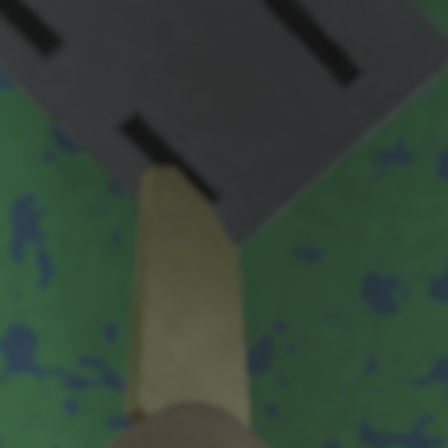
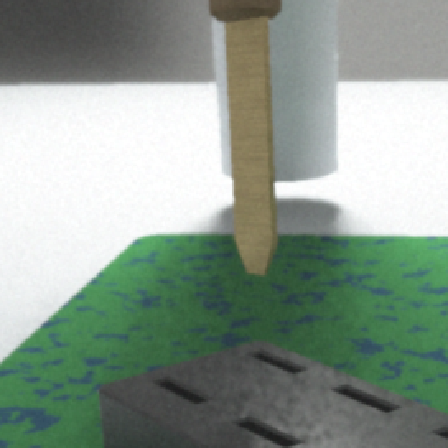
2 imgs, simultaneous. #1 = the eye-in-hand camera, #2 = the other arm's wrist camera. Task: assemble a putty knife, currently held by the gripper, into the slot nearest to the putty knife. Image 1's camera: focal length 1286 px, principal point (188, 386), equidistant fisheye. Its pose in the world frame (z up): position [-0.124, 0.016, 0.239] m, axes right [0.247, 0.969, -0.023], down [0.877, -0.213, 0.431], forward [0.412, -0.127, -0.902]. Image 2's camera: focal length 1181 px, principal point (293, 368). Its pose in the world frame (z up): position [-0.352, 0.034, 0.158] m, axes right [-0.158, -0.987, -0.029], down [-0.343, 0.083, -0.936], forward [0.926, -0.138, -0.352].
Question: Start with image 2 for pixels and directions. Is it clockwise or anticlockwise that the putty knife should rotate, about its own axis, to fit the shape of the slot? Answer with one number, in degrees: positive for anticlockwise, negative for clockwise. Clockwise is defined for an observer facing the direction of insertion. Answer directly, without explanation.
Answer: 3
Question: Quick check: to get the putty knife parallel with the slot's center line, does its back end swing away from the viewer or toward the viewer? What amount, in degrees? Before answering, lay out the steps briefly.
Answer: If it were straight, the putty knife would be seen about 74° from end-on
It's seen about 83° from end-on
Its back end leans 83 - 74 = 9° away from the viewer, so its tip points toward the viewer
Final answer: 9° toward
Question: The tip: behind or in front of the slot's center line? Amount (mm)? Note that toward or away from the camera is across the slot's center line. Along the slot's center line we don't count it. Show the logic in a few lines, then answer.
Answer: Image 2: tip at (257, 273), slot at (276, 361)
Image 1: tip at (190, 188), slot at (170, 165)
Let g be the gap along the axis, d the offset away from image 2's camera, and s the offset to the right in image 2
s ≈ -4.0 mm
In image 2 it looks 21.4 mm out along the axis: 0.94 g + 0.35 d = 21.4
In image 1 it looks 2.7 mm out along the axis: 0.27 g + 0.93 d + 0.25 s = 2.7
Solving: g = 23.9 mm, d = -2.9 mm
Final answer: 2.9 mm in front
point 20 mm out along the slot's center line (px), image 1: (164, 205)
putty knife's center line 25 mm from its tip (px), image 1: (191, 282)
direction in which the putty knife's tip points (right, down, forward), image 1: [0.00, -0.56, 0.83]
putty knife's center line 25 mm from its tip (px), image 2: (252, 168)
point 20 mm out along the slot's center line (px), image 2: (274, 285)
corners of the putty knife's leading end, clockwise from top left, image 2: (247, 272), (250, 272), (267, 274), (264, 275)
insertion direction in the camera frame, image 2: [0.03, 0.94, 0.35]
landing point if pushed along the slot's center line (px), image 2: (261, 366)
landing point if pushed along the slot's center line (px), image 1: (194, 142)
